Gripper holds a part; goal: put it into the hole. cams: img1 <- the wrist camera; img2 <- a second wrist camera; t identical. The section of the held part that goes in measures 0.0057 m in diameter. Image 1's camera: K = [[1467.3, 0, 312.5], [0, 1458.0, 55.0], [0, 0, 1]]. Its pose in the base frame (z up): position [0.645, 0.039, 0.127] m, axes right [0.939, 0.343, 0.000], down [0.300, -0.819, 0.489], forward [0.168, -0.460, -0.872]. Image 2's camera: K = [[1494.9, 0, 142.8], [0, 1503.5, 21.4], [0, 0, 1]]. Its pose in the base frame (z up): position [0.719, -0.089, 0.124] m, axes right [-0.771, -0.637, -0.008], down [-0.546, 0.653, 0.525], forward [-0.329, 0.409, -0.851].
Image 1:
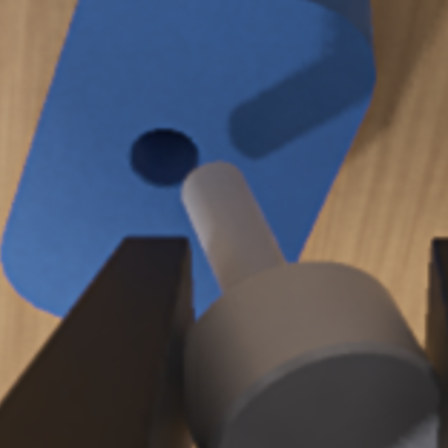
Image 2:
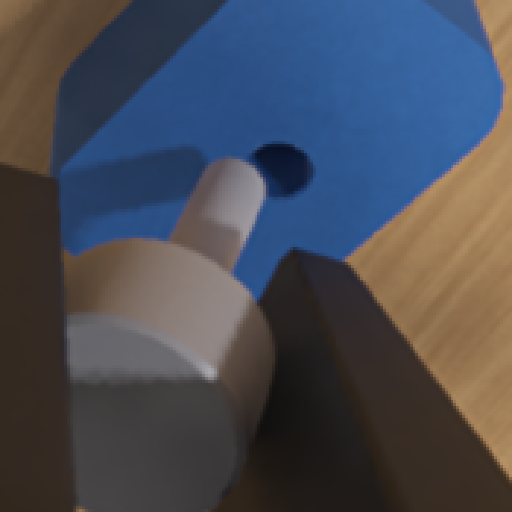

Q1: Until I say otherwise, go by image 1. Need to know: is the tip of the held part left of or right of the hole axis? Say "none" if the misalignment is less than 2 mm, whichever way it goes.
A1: right

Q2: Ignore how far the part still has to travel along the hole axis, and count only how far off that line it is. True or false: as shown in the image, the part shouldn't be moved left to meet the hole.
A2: False

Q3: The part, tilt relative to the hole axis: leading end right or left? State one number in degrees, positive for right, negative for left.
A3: -18

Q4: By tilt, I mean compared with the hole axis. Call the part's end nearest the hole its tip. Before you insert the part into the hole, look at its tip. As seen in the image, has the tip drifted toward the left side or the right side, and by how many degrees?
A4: The left side, 18 degrees
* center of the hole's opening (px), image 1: (165, 158)
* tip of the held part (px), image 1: (213, 189)
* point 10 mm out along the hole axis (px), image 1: (155, 223)
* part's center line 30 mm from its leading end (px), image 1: (321, 422)
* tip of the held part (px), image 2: (232, 187)
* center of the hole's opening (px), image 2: (277, 172)
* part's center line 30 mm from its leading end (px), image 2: (127, 404)
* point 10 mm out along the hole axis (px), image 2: (285, 245)
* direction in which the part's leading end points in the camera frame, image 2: [0.29, -0.40, 0.87]
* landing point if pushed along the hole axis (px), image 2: (230, 156)
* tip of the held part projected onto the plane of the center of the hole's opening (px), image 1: (216, 161)

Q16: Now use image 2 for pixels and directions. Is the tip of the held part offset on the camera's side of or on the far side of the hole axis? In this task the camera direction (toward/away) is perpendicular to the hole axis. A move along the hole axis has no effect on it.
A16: camera's side
